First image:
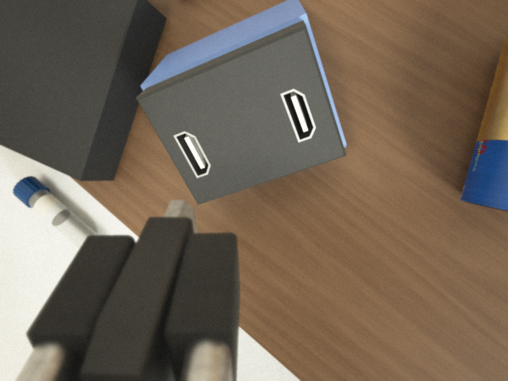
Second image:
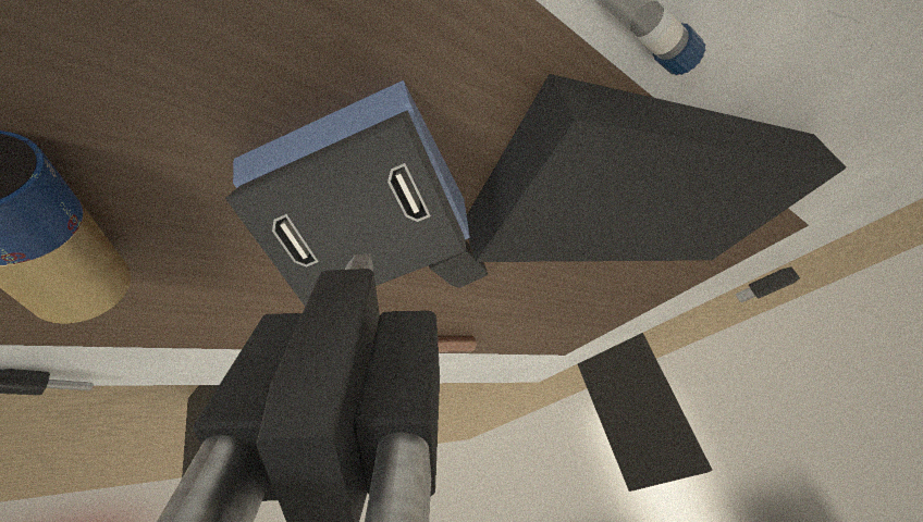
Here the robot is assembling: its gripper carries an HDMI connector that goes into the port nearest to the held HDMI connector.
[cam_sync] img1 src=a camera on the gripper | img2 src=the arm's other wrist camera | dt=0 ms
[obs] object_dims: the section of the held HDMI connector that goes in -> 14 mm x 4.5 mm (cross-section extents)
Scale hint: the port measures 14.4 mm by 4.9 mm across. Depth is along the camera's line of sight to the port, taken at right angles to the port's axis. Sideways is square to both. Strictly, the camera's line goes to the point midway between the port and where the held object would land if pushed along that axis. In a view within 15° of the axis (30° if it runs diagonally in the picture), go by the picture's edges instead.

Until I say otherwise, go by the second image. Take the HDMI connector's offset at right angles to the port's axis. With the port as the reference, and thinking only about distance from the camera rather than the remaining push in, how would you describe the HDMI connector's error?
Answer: Further from the camera than the target
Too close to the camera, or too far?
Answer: Too far.
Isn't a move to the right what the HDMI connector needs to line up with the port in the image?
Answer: Yes
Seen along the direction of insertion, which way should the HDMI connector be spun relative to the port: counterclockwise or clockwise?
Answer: It should be spun counterclockwise.
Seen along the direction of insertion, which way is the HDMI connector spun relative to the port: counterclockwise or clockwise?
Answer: It's spun clockwise.
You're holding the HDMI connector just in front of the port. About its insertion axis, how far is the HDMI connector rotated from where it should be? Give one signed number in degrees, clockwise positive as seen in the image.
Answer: +21.1°
